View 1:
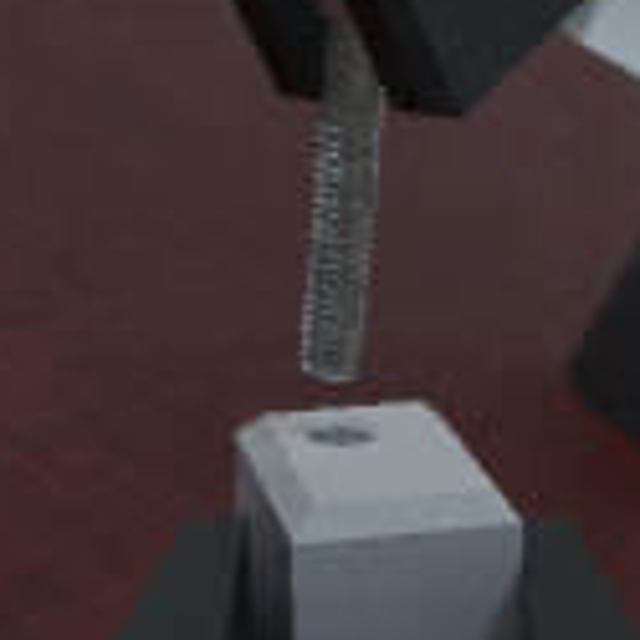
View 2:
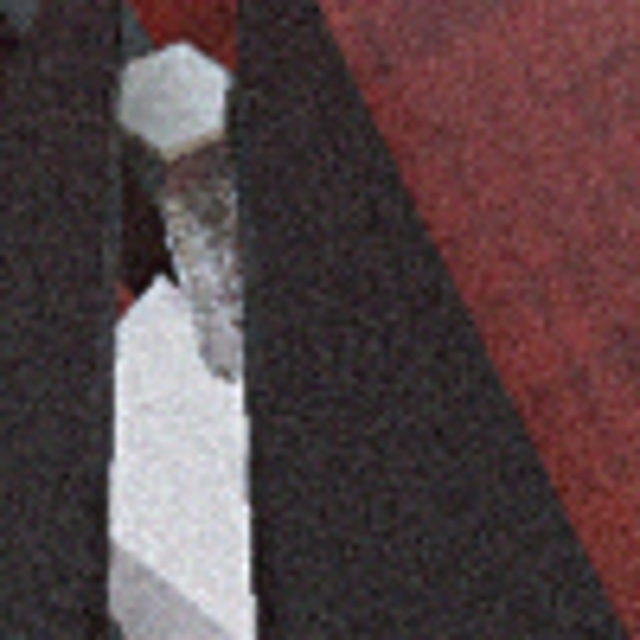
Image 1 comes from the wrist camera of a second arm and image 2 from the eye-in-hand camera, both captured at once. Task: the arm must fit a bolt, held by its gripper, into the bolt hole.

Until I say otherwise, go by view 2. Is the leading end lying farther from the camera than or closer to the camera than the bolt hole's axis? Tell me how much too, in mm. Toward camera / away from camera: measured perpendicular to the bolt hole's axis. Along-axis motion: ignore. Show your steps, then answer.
View 2: leading end at (232, 352), bolt hole at (277, 472)
View 1: leading end at (329, 370), bolt hole at (340, 431)
Let g be the gap along the axis, d the offset away from view 2's camera, and s the offset to the right in view 2
s ≈ -3.2 mm
In view 2 it looks 8.1 mm out along the axis: 0.43 g + 0.9 d + 0.01 s = 8.1
In view 1 it looks 4.9 mm out along the axis: 0.94 g - 0.27 d + 0.22 s = 4.9
Solving: g = 7.5 mm, d = 5.4 mm
Answer: Farther, 5.4 mm
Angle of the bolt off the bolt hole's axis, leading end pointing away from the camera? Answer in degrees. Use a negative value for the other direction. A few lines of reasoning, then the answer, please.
Leading end at (232, 352)
30 mm back along its center line: (182, 138)
If it were straight, that would be at (227, 129)
The difference has a component of 7.4 px closer to the camera
At about 13.31 px/mm, that's 7.4 / 13.31 = 0.6 mm
Its back end leans asin(0.6 / 30) = 1° that way, so its leading end points farther from the camera
Answer: 1
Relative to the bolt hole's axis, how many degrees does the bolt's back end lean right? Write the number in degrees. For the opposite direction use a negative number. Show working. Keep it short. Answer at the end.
Leading end at (232, 352)
30 mm back along its center line: (182, 138)
If it were straight, that would be at (227, 129)
The difference has a component of 45.3 px left
At about 15.11 px/mm, that's 45.3 / 15.11 = 3.0 mm
Its back end leans asin(3.0 / 30) = 6° that way, so its leading end points right
Answer: -6
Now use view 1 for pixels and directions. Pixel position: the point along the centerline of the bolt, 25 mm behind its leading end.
(355, 73)
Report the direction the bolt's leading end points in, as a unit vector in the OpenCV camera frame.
[-0.09, 0.96, 0.25]
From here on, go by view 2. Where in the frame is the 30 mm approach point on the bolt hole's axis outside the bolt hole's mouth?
(277, 263)
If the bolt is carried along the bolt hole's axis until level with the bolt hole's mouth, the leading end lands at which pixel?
(233, 402)
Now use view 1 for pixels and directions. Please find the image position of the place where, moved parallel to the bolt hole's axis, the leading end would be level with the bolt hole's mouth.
(329, 458)
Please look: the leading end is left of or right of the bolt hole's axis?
Left
